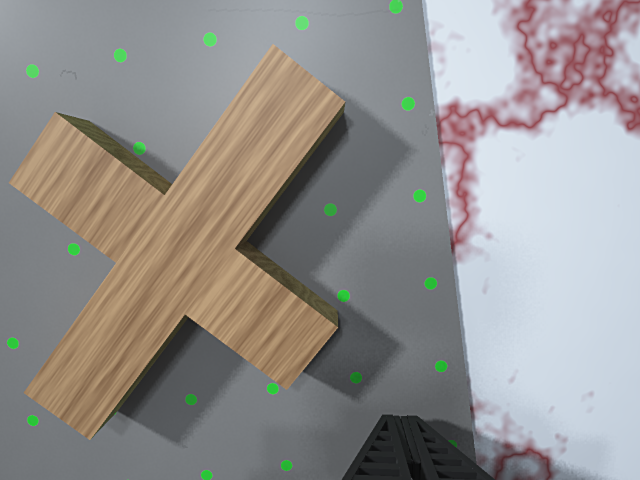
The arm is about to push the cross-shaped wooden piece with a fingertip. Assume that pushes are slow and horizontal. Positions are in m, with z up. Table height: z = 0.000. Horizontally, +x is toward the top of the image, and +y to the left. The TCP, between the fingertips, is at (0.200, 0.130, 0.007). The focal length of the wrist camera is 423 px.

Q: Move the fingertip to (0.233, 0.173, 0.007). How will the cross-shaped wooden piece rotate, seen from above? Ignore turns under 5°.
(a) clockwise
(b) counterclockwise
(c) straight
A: c
